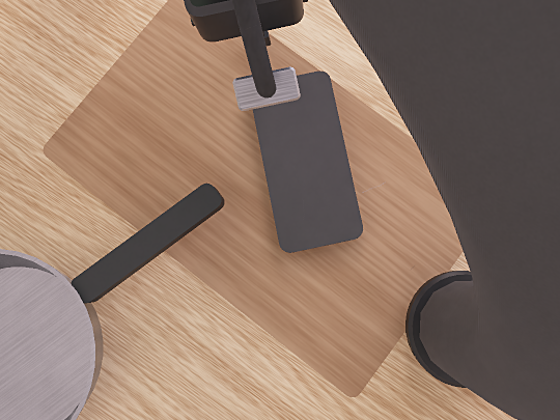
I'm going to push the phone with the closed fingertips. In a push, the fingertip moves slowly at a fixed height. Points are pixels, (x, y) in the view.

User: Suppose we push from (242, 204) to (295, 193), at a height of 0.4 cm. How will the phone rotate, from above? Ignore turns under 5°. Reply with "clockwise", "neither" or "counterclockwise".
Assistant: counterclockwise

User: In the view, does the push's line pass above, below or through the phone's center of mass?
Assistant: Below it

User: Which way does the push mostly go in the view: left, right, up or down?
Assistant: right
